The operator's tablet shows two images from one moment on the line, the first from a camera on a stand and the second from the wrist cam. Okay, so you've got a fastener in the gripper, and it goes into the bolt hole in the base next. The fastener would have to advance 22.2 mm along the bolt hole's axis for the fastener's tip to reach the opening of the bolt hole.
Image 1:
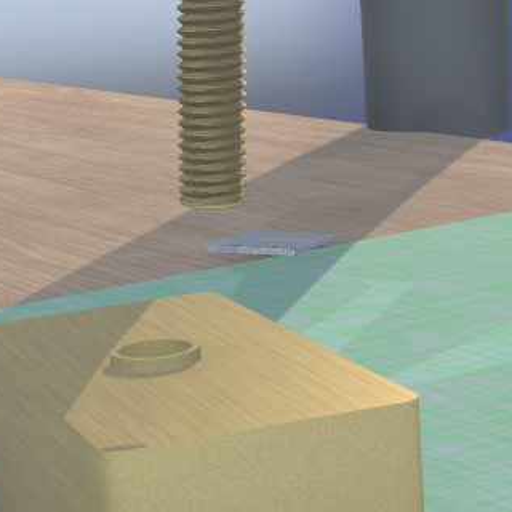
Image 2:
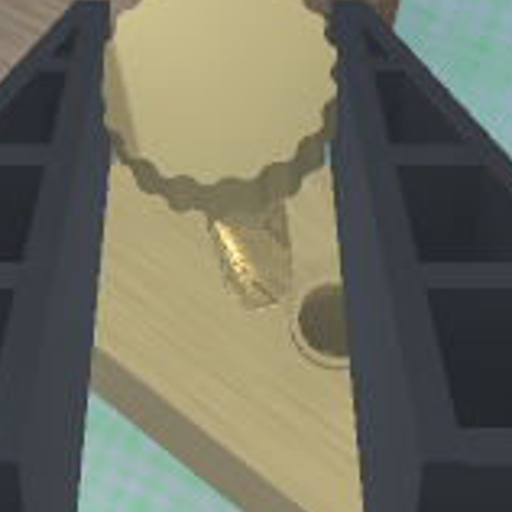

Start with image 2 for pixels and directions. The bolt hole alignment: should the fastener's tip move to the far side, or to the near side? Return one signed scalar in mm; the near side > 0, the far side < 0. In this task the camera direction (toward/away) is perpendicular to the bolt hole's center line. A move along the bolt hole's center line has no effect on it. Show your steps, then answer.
Image 2: lower end at (259, 275), bolt hole at (335, 319)
Image 1: lower end at (212, 202), bolt hole at (155, 348)
Let g be the gap along the axis, d the offset away from image 2's camera, and s the offset to the right in image 2
s ≈ -11.8 mm
In image 2 it looks 2.7 mm out along the axis: 0.3 g + 0.95 d + 0.09 s = 2.7
In image 1 it looks 20.1 mm out along the axis: 0.97 g - 0.15 d + 0.17 s = 20.1
Solving: g = 22.3 mm, d = -3.1 mm
Answer: -3.1
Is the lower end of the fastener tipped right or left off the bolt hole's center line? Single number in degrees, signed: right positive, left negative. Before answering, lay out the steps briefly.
Lower end at (259, 275)
50 mm back along its center line: (225, 113)
If it were straight, that would be at (270, 115)
The difference has a component of 45.3 px left
At about 9.57 px/mm, that's 45.3 / 9.57 = 4.7 mm
Its top leans asin(4.7 / 50) = 5° that way, so its lower end points right
Answer: 5
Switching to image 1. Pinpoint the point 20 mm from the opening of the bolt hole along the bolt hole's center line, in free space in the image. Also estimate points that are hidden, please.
(142, 216)
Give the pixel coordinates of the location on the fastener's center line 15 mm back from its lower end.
(211, 97)
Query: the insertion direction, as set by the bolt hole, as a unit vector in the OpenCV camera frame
[0.08, 0.96, 0.28]
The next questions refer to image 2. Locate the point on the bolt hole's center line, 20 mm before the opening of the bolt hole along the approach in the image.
(346, 275)
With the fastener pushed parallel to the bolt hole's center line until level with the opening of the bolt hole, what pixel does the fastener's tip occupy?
(255, 324)
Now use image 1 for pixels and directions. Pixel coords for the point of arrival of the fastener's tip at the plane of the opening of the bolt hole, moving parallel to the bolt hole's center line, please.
(224, 352)
